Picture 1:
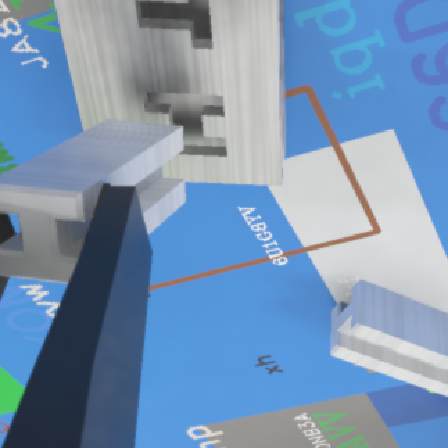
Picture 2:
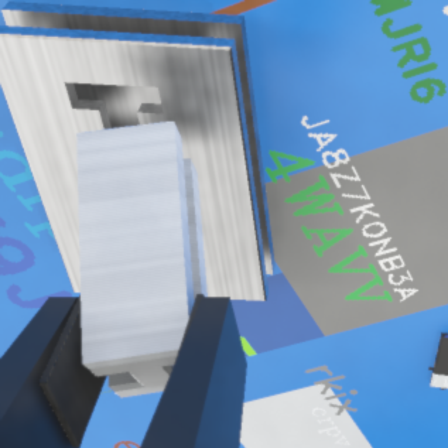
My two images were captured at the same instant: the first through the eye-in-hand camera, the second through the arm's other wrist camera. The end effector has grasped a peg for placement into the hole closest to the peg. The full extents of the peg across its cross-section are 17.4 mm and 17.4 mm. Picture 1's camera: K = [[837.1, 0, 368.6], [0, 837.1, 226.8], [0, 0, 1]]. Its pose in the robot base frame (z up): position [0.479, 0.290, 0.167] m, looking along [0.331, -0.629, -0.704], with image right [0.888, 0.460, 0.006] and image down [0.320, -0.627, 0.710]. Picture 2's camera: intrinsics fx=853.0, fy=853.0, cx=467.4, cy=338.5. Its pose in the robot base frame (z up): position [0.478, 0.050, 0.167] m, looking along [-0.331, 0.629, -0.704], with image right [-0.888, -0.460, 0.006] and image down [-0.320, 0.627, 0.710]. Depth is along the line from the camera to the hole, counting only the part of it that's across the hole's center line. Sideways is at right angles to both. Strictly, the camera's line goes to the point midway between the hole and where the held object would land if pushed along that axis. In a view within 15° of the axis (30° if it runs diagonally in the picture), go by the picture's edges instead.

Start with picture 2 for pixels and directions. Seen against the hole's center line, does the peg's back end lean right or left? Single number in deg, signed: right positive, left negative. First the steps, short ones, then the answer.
Leading end at (140, 150)
30 mm back along its center line: (148, 291)
If it were straight, that would be at (92, 250)
The difference has a component of 69.7 px right
At about 6.18 px/mm, that's 69.7 / 6.18 = 11.3 mm
Its back end leans asin(11.3 / 30) = 22° that way, so its leading end points left
So: +22

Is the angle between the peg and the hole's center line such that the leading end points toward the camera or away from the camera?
Toward

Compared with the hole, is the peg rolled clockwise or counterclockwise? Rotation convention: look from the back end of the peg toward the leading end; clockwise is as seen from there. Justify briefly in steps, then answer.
Across its leading end, its midline runs from (98, 156) to (181, 145)
Matched to the hole, that would run from (97, 154) to (182, 146)
So it's rolled about 3° counterclockwise
So: Counterclockwise

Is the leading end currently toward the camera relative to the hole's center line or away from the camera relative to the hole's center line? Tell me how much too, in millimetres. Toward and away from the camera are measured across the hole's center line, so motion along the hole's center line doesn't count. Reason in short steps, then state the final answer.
Picture 2: leading end at (140, 150), hole at (121, 125)
Picture 1: leading end at (148, 159), hole at (186, 125)
Let g be the gap along the axis, d the offset away from picture 2's camera, and s the offset to the right in picture 2
s ≈ 5.1 mm
In picture 2 it looks 2.6 mm out along the axis: 0.6 g + 0.8 d - 0.02 s = 2.6
In picture 1 it looks 9.5 mm out along the axis: 0.64 g - 0.74 d - 0.22 s = 9.5
Solving: g = 11.0 mm, d = -4.9 mm
So: 4.9 mm toward

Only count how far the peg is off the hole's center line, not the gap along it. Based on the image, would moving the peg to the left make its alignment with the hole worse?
No

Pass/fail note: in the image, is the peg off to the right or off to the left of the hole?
Off to the right
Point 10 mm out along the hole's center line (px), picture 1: (179, 153)
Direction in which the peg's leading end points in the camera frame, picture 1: [0.17, -0.36, 0.92]
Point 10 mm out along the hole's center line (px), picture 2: (107, 152)
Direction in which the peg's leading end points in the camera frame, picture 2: [-0.18, -0.92, 0.35]
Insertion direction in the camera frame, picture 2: [-0.01, -0.71, 0.70]
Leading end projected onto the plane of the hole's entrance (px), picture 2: (154, 120)
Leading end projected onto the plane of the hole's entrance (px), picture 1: (156, 128)

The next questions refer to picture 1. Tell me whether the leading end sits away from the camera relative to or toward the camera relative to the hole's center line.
Away
